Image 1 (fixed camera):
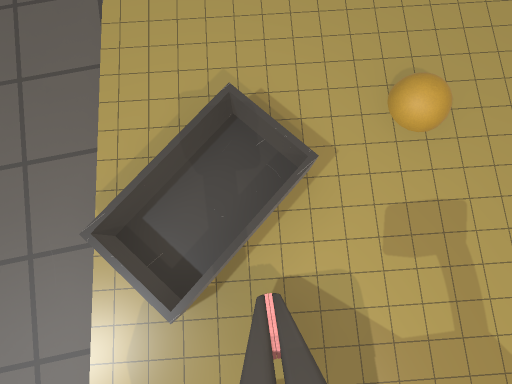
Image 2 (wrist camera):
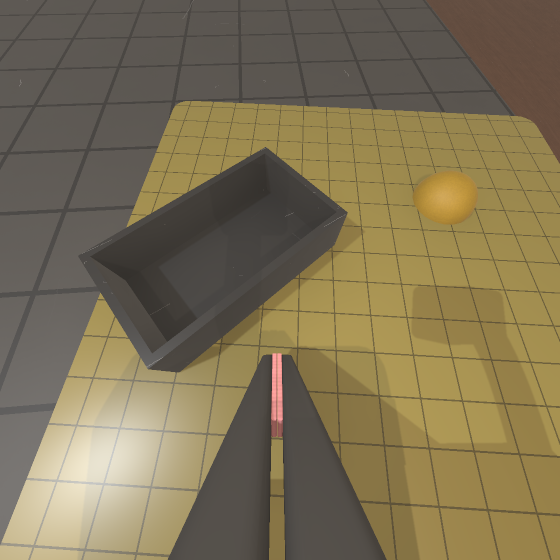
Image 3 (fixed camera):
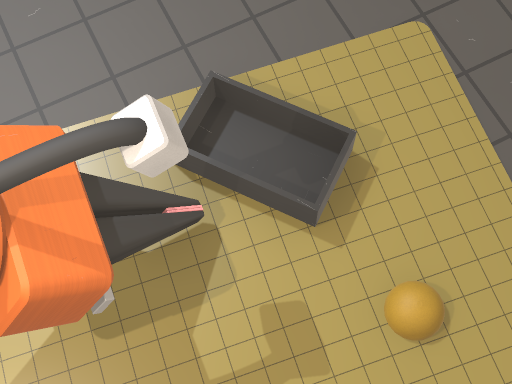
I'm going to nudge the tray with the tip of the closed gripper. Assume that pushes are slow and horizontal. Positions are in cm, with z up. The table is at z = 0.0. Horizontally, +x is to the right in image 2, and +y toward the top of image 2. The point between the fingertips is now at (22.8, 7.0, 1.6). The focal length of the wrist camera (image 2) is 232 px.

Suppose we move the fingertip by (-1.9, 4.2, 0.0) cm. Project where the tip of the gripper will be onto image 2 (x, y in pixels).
(240, 273)

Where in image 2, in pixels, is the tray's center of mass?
(227, 253)

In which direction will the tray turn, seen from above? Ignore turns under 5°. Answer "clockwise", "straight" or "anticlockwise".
straight
